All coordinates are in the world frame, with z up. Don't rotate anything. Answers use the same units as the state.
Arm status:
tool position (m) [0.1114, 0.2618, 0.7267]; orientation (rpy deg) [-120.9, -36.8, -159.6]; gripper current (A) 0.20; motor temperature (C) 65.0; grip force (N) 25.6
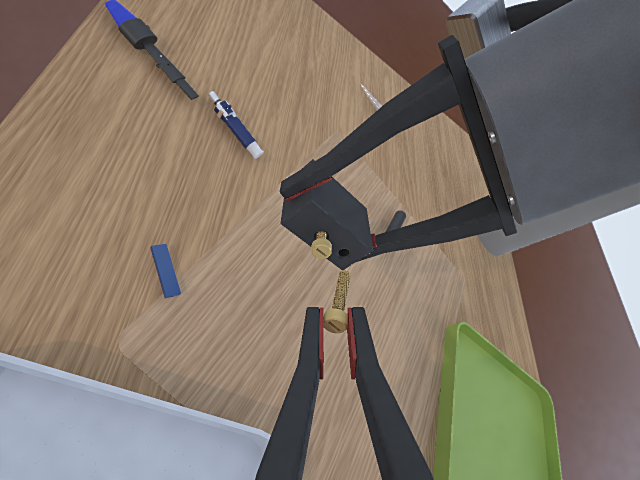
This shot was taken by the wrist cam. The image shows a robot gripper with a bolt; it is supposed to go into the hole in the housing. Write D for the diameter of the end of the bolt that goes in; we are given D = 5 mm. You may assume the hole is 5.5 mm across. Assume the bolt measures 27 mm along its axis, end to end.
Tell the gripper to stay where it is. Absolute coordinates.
[0.1114, 0.2618, 0.7267]
